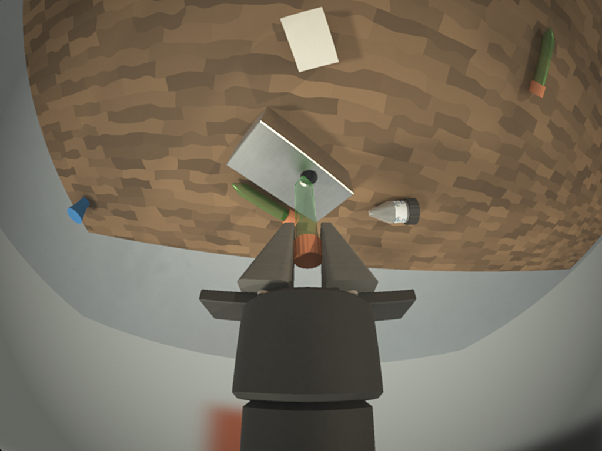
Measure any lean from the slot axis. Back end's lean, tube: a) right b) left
a

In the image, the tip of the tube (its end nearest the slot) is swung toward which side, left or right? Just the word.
left

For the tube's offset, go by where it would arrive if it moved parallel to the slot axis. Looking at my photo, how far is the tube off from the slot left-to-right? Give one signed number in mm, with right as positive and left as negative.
-4.4 mm

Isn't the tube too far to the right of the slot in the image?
No

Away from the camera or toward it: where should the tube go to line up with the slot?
Away from it

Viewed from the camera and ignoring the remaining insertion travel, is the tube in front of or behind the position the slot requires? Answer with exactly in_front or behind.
in_front
